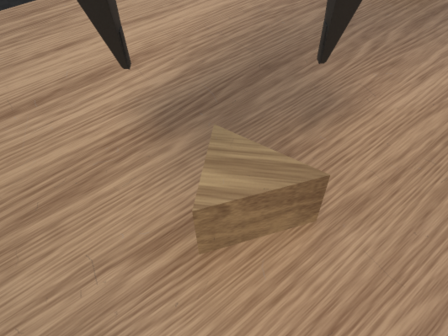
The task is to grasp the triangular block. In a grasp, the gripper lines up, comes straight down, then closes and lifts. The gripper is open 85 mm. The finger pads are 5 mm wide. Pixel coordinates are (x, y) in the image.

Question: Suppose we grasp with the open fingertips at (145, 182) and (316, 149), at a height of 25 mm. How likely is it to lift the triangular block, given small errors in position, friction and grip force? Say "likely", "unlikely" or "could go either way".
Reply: could go either way
